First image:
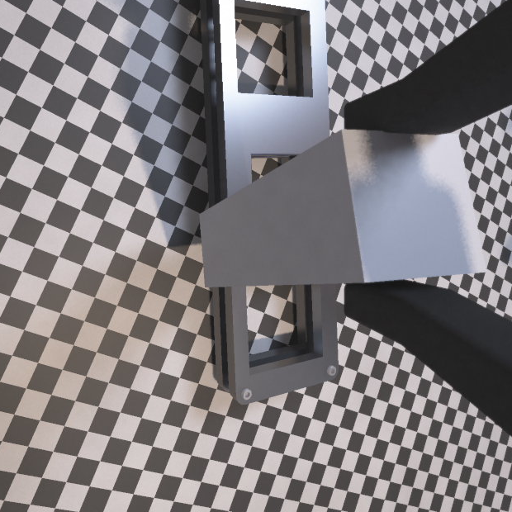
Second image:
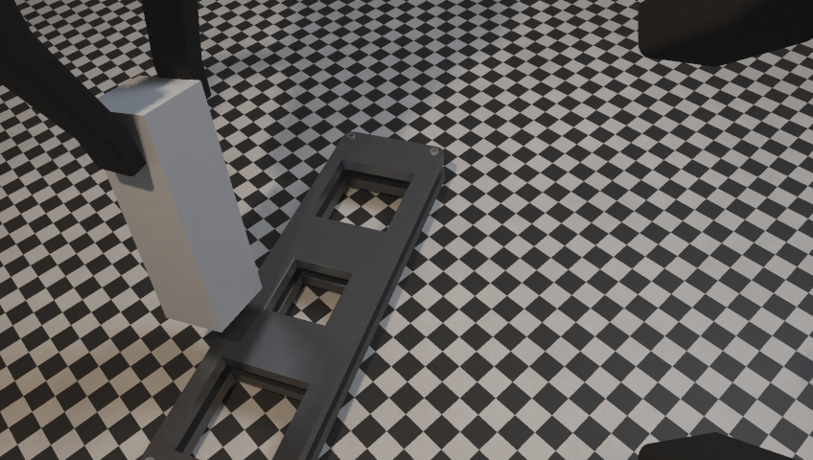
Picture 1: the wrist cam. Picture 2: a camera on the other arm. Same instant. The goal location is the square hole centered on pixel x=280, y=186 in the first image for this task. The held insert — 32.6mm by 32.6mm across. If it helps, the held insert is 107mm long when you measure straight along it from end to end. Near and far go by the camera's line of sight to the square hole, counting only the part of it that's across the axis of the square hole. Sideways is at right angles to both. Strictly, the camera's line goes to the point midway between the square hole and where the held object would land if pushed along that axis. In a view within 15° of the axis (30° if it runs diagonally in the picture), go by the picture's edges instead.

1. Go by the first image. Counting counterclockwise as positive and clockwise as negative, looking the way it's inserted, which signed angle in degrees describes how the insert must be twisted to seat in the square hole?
3°

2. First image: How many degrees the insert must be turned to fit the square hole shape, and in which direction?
3° counterclockwise

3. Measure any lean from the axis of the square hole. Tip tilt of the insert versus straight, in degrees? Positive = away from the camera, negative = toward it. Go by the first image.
+8°

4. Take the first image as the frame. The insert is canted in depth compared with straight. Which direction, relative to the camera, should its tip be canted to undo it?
Toward the camera

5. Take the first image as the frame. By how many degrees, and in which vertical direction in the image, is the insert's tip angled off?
12° down

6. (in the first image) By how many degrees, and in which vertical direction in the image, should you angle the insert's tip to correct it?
12° up

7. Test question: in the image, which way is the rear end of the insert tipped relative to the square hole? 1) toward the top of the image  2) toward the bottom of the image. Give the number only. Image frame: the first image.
1

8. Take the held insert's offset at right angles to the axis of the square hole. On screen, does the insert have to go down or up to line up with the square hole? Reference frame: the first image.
Up

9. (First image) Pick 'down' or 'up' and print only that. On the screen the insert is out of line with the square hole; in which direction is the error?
down

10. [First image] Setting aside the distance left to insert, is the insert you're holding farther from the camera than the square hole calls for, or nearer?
Nearer

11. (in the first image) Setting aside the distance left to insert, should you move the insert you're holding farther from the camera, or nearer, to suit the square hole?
Farther
